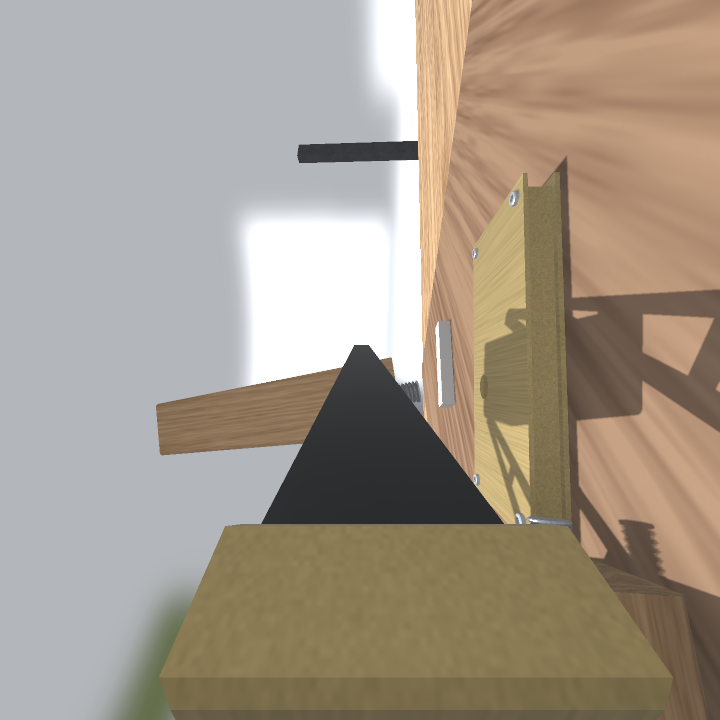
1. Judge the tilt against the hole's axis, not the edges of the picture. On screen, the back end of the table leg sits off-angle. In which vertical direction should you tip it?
Up

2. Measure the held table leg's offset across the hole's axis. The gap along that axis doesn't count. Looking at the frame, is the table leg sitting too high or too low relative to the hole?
Too low

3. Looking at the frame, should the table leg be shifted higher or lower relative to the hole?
Higher

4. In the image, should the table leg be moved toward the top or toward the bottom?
Top

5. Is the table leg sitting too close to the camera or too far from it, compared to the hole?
Too close

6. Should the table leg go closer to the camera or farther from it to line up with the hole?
Farther
